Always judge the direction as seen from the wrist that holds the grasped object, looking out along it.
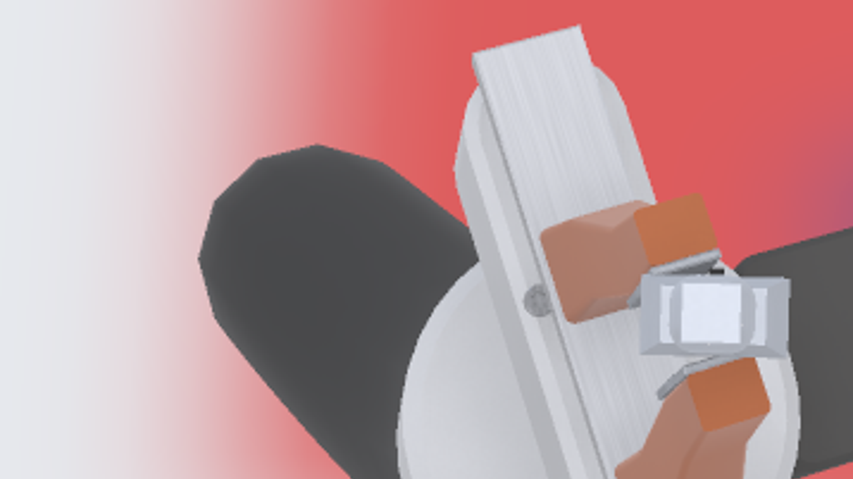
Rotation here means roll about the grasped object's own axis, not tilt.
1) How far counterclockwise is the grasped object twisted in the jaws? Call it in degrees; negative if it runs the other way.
20

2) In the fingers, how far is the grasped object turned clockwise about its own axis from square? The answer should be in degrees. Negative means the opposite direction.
-20
